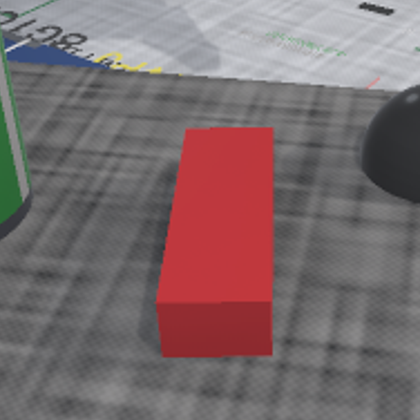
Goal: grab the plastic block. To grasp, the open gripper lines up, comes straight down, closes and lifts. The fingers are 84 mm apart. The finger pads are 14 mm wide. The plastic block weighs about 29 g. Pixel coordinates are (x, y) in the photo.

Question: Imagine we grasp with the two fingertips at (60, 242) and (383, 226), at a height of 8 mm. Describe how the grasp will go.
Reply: It's held firmly, and lifts cleanly.
